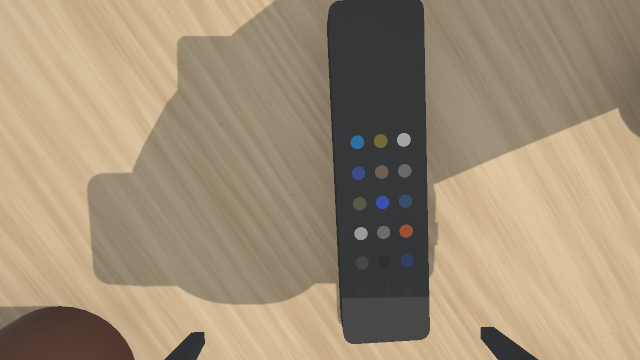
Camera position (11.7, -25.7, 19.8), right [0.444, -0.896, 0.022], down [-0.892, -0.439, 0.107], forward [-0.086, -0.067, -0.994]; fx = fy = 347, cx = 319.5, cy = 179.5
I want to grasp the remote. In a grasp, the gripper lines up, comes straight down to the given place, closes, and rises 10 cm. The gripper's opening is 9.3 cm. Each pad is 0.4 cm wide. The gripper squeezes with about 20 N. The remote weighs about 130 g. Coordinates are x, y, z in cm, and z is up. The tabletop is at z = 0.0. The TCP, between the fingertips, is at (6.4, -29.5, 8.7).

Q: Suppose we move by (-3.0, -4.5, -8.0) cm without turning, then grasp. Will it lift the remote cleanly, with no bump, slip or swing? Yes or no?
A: No
